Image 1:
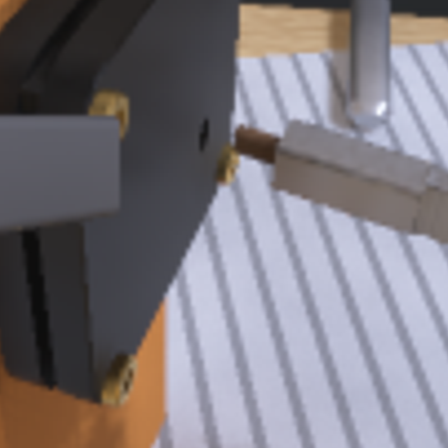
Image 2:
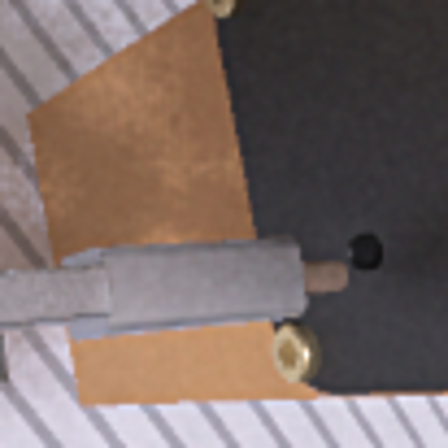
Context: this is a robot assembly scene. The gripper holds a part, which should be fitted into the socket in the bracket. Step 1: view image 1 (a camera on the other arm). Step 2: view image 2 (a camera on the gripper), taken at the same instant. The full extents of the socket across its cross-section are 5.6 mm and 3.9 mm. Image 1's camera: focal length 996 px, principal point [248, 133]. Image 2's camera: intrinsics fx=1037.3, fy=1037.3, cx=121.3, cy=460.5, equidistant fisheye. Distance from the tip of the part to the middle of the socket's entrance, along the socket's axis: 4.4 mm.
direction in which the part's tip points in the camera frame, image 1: [-0.93, -0.30, 0.23]

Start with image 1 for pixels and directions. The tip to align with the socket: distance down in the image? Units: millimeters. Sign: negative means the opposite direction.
0.8

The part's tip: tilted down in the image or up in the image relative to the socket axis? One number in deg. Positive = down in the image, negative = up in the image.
-4
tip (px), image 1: [236, 138]
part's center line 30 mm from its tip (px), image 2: [72, 296]
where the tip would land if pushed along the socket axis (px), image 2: [364, 271]
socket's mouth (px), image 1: [204, 135]
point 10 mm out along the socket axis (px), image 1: [268, 152]
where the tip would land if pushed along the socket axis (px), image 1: [208, 131]
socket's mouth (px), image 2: [365, 252]
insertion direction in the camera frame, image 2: [0.87, -0.22, 0.45]
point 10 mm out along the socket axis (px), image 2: [292, 262]

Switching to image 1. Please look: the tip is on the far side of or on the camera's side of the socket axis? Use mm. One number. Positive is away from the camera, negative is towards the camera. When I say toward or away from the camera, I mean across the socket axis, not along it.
2.0
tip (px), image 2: [333, 276]

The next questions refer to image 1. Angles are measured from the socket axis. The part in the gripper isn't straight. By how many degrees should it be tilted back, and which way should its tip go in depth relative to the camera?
2°, tip toward the camera

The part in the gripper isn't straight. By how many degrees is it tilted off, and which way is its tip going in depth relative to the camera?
2°, tip away from the camera
